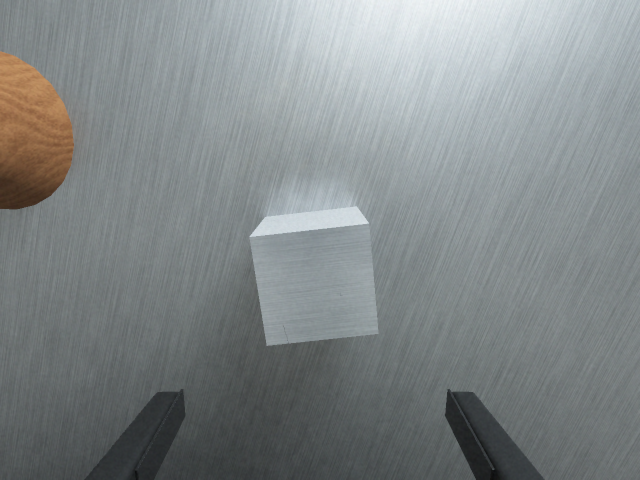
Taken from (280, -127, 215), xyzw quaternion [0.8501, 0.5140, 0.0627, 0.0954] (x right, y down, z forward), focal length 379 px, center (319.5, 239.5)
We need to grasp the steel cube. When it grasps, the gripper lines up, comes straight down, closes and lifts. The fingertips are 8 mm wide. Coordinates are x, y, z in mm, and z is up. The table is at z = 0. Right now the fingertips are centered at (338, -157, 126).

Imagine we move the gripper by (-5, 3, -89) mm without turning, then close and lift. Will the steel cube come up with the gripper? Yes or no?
Yes

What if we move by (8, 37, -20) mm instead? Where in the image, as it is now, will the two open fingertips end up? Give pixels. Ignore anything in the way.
(320, 333) and (542, 334)

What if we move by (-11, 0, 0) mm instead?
(161, 368) and (429, 368)

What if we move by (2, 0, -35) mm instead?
(220, 343) and (415, 344)

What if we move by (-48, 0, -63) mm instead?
(174, 210) and (347, 210)
